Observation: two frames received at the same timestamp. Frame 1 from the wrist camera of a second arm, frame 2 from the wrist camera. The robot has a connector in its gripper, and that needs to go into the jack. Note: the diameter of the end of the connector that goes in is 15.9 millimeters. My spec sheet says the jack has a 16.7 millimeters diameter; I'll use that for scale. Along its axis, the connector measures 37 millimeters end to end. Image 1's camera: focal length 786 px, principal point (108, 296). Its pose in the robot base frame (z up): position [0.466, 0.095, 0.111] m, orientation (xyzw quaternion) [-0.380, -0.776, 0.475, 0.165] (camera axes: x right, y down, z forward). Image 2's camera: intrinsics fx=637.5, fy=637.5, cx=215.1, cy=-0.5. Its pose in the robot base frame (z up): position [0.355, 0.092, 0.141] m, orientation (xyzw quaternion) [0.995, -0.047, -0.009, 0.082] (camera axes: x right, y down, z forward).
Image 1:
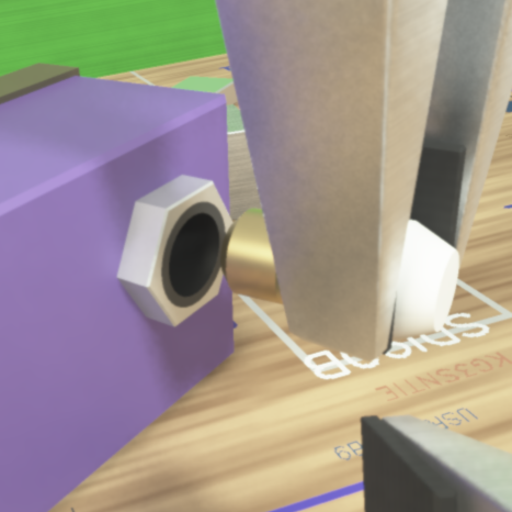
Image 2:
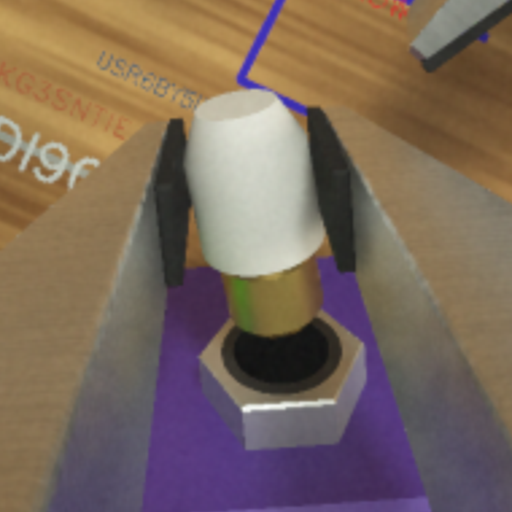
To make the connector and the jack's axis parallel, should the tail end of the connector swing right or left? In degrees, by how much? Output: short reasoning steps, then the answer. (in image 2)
Leading end at (278, 314)
30 mm back along its center line: (244, 146)
If it were straight, that would be at (263, 143)
The difference has a component of 19.9 px left
At about 6.3 px/mm, that's 19.9 / 6.3 = 3.2 mm
Its tail end leans asin(3.2 / 30) = 6° that way, so its leading end points right
So: right, 6 degrees

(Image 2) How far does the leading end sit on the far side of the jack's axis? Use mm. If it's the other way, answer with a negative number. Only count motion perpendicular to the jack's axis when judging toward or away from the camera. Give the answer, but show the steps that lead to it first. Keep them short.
Image 2: leading end at (278, 314), jack at (280, 348)
Image 1: leading end at (234, 249), jack at (194, 255)
Let g be the gap along the axis, d the offset away from image 2's camera, and s the offset to the right in image 2
s ≈ 0.1 mm
In image 2 it looks 5.0 mm out along the axis: 0.78 g + 0.62 d = 5.0
In image 1 it looks -3.1 mm across the axis (down is positive): 0.86 d + 0.52 s = -3.1
Solving: g = 9.3 mm, d = -3.7 mm
So: -3.7

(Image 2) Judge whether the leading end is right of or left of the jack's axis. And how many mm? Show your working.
Leading end at (278, 314), jack at (280, 348)
Gap along the axis ≈ 9.2 mm
Pushed straight in, it lands at (282, 363)
Its miss has a component of 0.6 px right
Scale that way ≈ 5.83 px/mm
Offset = 0.6 / 5.83 = 0.1 mm
So: right, 0.1 mm
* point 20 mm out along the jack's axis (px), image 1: (286, 281)
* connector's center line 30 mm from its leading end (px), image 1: (400, 282)
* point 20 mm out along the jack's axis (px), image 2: (271, 242)
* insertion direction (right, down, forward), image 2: [0.09, 0.98, 0.16]
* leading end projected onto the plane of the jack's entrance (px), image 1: (193, 238)

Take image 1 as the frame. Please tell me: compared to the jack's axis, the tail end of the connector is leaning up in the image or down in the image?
up
